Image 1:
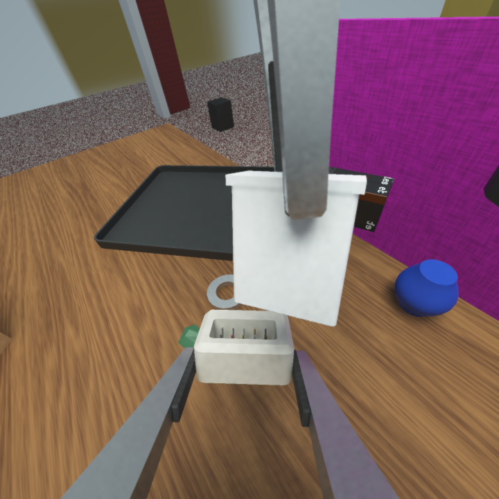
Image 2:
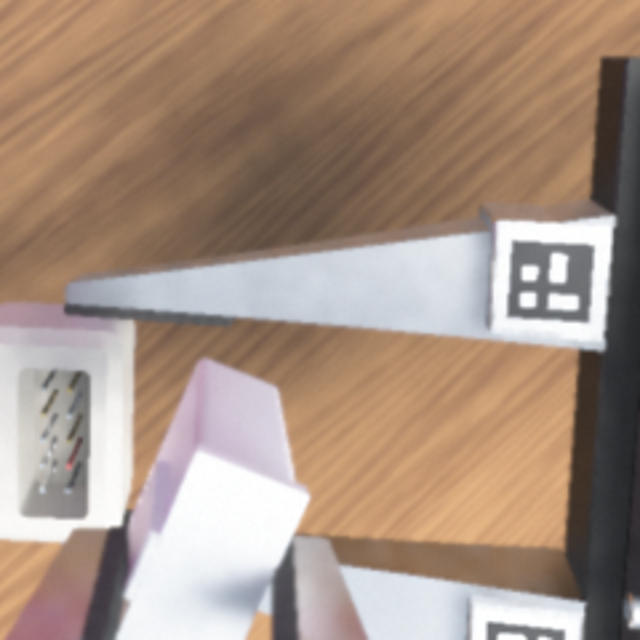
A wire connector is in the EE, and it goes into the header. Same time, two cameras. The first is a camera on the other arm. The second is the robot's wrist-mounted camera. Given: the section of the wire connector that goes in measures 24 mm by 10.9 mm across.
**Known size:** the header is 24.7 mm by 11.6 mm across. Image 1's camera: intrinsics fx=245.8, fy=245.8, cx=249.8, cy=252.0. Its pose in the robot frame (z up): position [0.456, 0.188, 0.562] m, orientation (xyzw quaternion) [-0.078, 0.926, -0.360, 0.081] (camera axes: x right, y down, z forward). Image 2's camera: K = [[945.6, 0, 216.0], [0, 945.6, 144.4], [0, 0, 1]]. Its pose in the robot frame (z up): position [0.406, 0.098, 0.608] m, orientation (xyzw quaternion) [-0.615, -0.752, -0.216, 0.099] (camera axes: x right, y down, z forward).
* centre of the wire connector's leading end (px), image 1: (286, 301)
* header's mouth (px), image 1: (243, 328)
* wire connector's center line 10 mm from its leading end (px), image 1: (289, 264)
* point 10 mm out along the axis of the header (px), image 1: (243, 305)
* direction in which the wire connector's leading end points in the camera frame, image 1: [-0.01, 0.92, 0.38]
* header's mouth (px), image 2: (53, 445)
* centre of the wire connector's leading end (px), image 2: (203, 455)
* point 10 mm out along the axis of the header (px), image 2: (39, 473)
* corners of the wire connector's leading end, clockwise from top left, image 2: (200, 355), (280, 387), (206, 553), (128, 523)
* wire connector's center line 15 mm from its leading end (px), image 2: (202, 515)
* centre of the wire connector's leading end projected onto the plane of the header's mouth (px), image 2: (212, 379)
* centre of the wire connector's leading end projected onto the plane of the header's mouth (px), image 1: (280, 385)
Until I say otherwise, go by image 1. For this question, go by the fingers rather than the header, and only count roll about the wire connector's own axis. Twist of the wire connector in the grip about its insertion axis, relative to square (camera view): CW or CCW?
CW
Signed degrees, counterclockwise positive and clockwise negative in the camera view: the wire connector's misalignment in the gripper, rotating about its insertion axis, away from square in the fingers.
-21°
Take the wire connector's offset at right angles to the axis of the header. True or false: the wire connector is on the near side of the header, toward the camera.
True
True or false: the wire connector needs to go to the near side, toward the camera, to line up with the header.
False
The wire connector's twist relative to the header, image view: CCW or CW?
CW
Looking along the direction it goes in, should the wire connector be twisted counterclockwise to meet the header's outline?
Yes.
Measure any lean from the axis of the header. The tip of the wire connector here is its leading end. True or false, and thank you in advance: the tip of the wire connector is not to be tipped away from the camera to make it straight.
True
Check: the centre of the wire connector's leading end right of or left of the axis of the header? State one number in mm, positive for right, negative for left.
12.4
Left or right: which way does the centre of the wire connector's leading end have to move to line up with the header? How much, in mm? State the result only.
12.4 mm left
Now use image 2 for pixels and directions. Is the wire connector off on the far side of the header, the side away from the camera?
No
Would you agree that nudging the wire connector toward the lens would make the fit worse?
Yes
